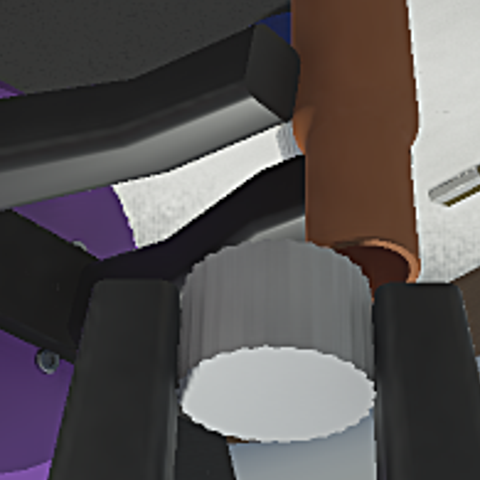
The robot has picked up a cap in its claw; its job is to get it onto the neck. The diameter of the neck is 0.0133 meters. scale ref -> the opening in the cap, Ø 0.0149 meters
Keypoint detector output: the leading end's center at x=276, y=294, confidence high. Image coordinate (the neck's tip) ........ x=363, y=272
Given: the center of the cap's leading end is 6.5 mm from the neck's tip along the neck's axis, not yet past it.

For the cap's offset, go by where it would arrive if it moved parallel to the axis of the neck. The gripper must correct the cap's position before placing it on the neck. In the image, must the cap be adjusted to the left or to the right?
To the right
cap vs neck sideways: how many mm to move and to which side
10 mm, right
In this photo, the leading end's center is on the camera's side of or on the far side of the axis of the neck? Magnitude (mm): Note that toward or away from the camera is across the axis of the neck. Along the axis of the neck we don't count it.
5 mm to the camera's side
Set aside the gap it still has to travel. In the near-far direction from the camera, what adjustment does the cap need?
Move it farther from the camera.
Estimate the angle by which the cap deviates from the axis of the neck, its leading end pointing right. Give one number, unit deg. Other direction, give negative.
0
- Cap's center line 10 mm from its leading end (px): x=276, y=376
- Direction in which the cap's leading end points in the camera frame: [0.02, -0.79, 0.61]
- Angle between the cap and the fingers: 0°
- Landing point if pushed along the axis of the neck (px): x=277, y=246
